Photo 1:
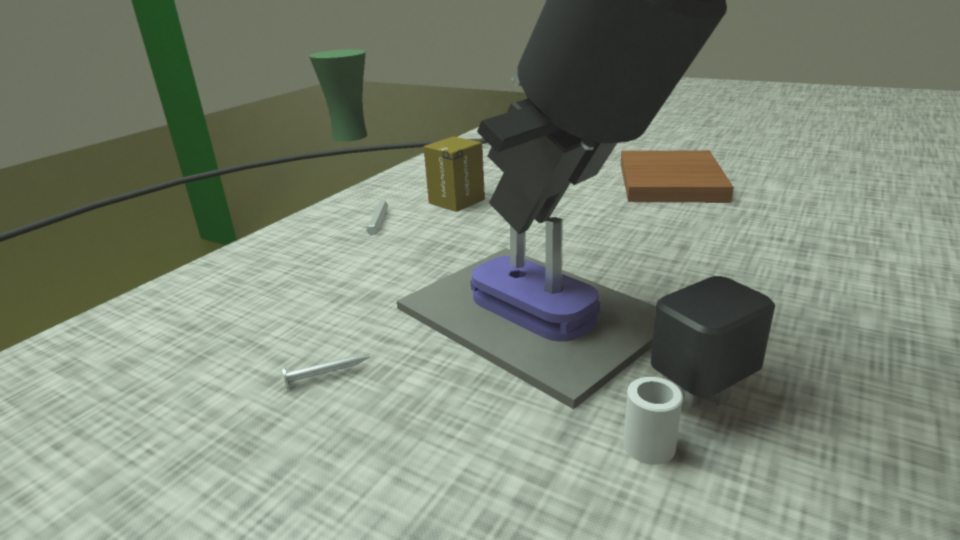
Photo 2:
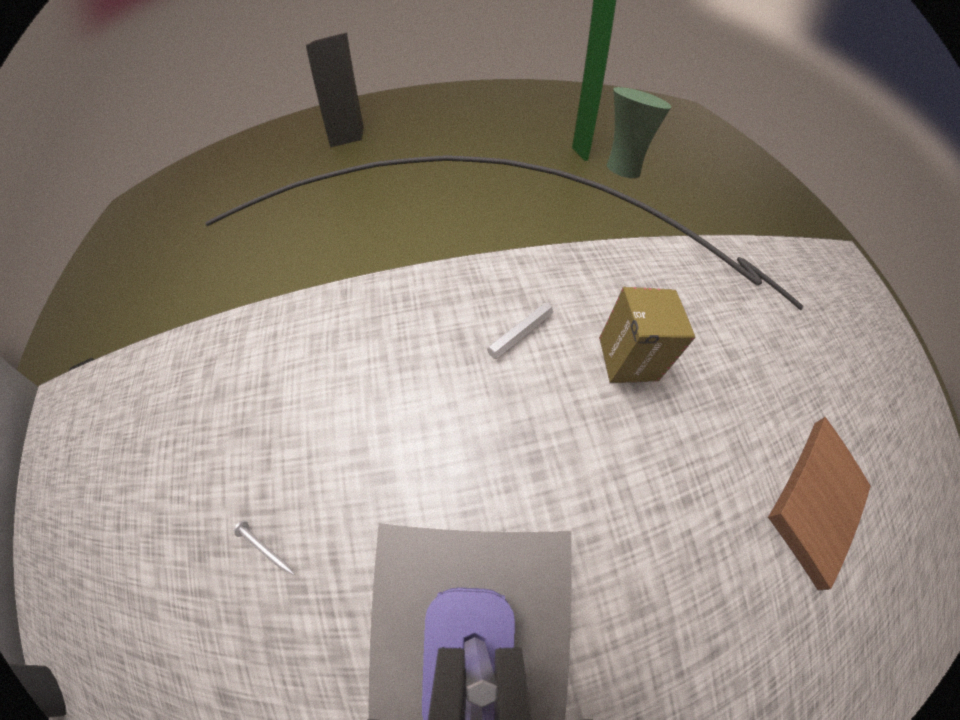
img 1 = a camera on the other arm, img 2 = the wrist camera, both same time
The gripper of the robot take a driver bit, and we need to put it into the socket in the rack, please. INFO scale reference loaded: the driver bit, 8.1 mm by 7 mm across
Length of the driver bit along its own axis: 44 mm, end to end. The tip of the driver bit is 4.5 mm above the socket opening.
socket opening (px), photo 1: [517, 273]
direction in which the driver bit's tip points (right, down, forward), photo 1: [0.01, 0.90, 0.43]
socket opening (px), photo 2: [474, 644]
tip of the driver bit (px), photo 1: [517, 265]
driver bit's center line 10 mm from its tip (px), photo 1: [517, 246]
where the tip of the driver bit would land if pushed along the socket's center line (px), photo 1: [517, 273]
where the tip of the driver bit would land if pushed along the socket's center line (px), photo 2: [474, 644]
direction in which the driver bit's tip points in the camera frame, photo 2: [-0.05, 0.51, 0.86]
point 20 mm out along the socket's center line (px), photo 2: [473, 659]
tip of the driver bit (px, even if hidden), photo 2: [474, 647]
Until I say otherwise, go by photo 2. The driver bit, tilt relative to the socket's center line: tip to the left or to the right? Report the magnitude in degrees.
left, 3 degrees
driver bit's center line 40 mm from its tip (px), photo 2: [481, 687]
